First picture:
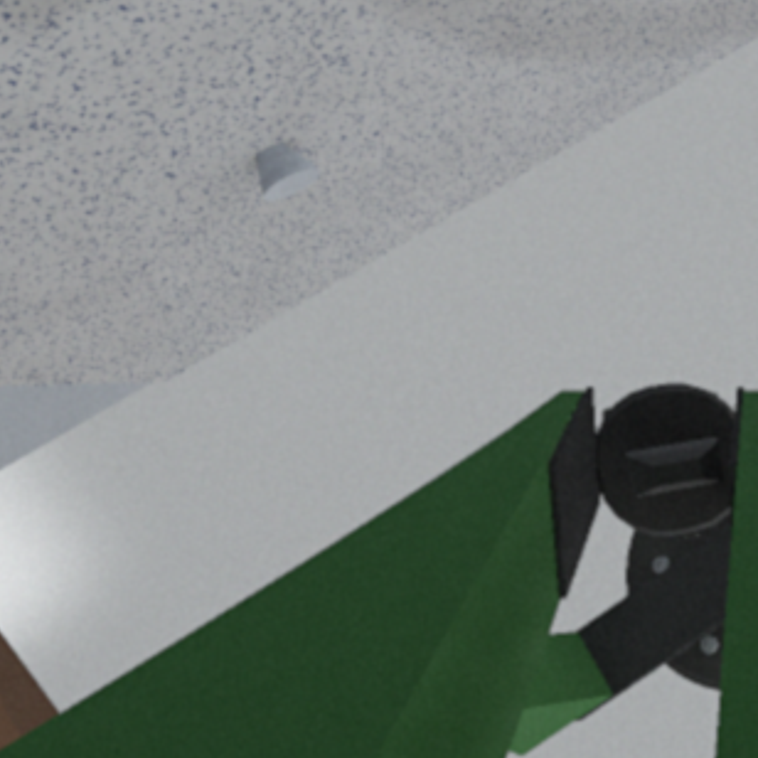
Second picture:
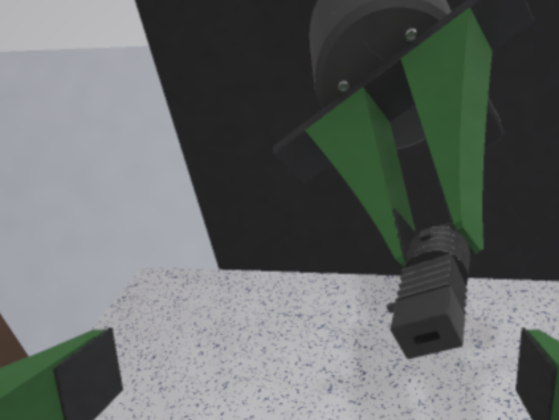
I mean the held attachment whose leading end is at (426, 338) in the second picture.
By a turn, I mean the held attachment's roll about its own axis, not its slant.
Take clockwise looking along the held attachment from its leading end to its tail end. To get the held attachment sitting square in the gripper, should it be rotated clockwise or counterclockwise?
Counterclockwise
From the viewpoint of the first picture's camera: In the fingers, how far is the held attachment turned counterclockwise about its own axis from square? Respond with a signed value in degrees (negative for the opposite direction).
9
